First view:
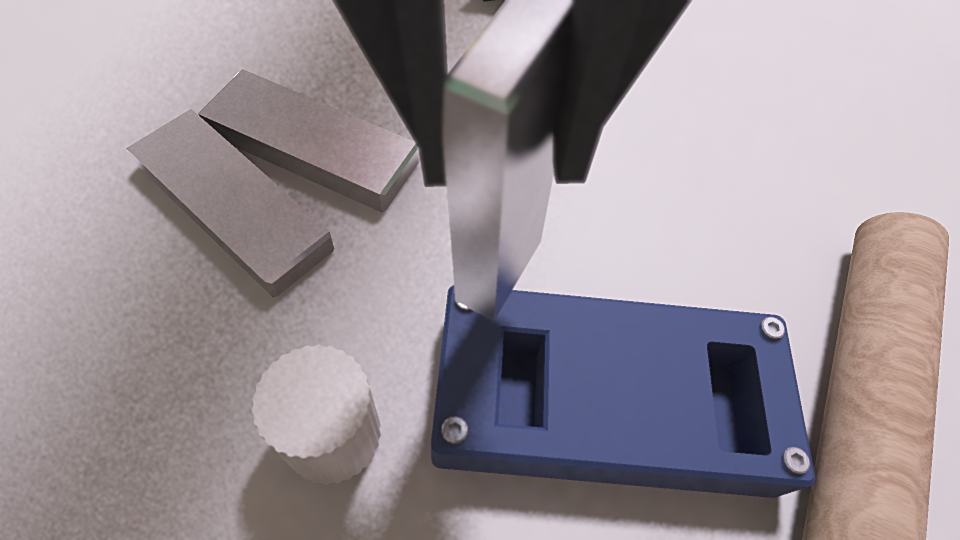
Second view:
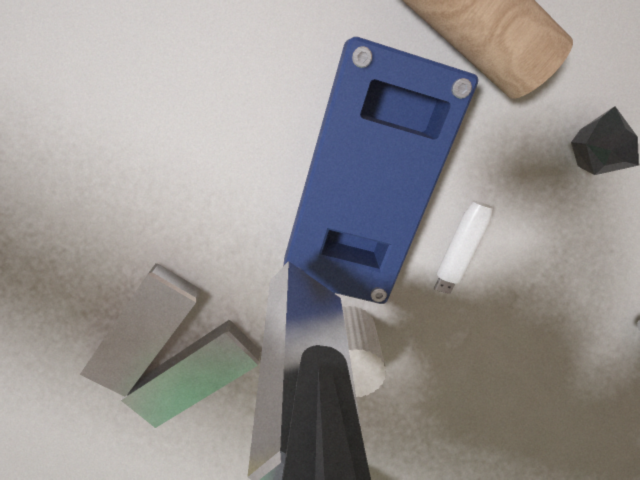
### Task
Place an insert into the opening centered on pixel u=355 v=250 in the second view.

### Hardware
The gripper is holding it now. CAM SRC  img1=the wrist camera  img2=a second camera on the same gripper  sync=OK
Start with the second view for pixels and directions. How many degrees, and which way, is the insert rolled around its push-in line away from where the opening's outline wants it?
25° clockwise.
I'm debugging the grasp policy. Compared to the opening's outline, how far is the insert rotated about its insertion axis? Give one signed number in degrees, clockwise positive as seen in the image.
25°
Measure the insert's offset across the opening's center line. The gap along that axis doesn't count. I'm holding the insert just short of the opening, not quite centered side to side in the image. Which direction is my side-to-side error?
Leftward.
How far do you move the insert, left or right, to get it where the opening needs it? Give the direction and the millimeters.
19.8 mm right
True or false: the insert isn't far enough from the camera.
False
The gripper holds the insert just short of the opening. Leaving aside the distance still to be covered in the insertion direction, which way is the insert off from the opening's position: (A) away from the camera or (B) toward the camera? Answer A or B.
A
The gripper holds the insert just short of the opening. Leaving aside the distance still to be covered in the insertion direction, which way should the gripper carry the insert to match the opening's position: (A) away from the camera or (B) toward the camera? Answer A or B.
B
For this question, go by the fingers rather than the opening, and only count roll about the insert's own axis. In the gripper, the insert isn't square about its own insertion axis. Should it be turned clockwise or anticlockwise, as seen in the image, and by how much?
anticlockwise, 31°
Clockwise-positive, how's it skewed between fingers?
+31°
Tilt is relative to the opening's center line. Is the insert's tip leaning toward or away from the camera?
It's leaning toward the camera.
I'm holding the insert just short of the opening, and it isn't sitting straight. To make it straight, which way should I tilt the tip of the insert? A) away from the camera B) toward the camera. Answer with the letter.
A
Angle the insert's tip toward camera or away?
away
